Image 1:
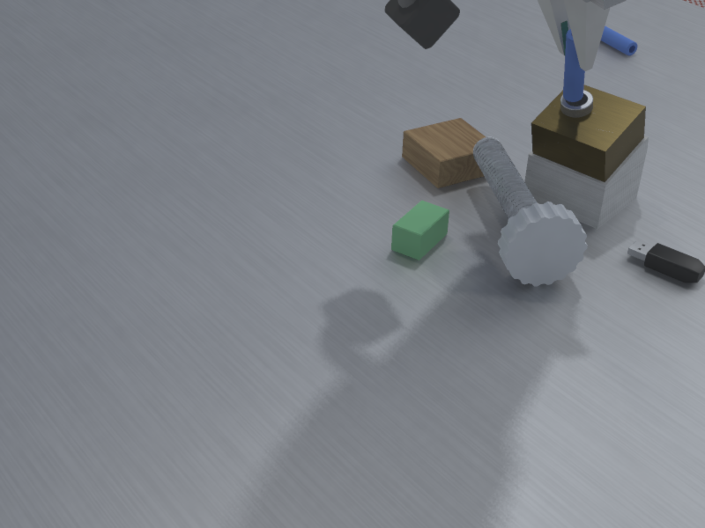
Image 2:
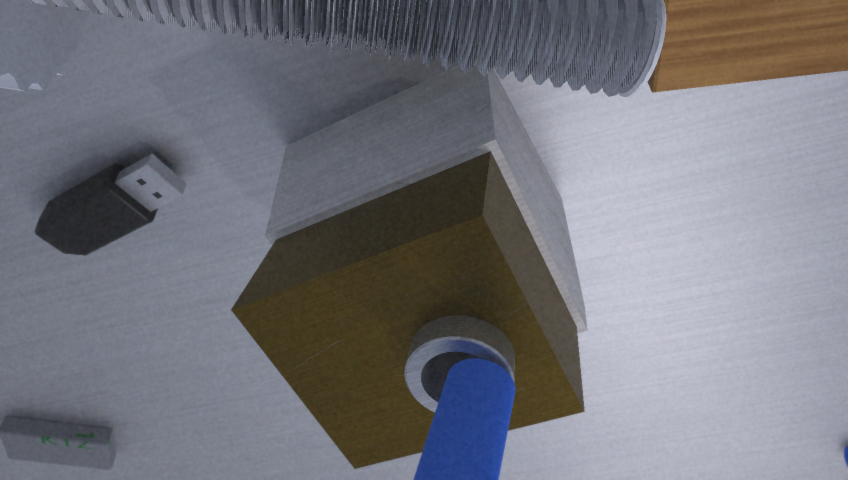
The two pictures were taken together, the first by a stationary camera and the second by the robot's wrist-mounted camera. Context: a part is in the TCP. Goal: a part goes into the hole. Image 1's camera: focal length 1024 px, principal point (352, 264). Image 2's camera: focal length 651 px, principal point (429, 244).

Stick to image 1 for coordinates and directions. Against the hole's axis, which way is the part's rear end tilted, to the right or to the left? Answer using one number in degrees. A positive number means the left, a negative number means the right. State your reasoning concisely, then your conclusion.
Leading end at (573, 94)
30 mm back along its center line: (575, 58)
If it were straight, that would be at (572, 55)
The difference has a component of 2.9 px to the right
At about 1.72 px/mm, that's 2.9 / 1.72 = 1.7 mm
Its rear end leans asin(1.7 / 30) = 3° that way, so its leading end points to the left
Final answer: -3

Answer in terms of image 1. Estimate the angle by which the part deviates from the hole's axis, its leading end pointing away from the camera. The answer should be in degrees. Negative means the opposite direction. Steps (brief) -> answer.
Leading end at (573, 94)
30 mm back along its center line: (575, 58)
If it were straight, that would be at (572, 55)
The difference has a component of 3.0 px nearer to the camera
At about 1.05 px/mm, that's 3.0 / 1.05 = 2.9 mm
Its rear end leans asin(2.9 / 30) = 6° that way, so its leading end points further from the camera
Final answer: 6

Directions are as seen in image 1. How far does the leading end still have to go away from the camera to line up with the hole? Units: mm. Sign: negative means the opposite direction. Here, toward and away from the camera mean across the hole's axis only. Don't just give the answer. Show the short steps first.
Image 1: leading end at (573, 94), hole at (576, 99)
Image 2: leading end at (480, 385), hole at (458, 381)
Let g be the gap along the axis, d the offset away from image 1's camera, and s the offset to the right in image 1
s ≈ -2.2 mm
In image 1 it looks 2.7 mm out along the axis: 0.77 g + 0.64 d = 2.7
In image 2 it looks 3.9 mm across the axis (right is positive): 0.9 d - 0.44 s = 3.9
Solving: g = 0.8 mm, d = 3.3 mm
Final answer: -3.3

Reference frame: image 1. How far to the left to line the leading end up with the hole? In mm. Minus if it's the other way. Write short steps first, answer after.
Leading end at (573, 94), hole at (576, 99)
Gap along the axis ≈ 0.8 mm
Pushed straight in, it lands at (573, 95)
Its miss has a component of 3.7 px to the left
Scale that way ≈ 1.66 px/mm
Offset = 3.7 / 1.66 = 2.2 mm
Final answer: -2.2

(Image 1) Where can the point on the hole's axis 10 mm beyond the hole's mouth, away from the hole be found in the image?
(576, 86)

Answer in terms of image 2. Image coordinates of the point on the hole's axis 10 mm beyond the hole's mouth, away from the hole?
(452, 423)

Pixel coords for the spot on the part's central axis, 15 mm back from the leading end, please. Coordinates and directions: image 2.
(463, 451)

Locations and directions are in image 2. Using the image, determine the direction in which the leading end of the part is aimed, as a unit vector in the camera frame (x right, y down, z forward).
[0.24, -0.51, 0.83]

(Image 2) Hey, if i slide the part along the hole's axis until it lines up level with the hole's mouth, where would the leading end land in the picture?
(480, 382)

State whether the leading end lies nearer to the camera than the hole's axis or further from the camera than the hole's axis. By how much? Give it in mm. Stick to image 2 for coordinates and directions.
Nearer, 0.5 mm

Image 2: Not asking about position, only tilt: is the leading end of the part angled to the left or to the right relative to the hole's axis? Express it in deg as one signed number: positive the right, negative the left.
6

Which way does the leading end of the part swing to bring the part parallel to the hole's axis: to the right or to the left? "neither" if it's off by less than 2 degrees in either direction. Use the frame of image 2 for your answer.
Left
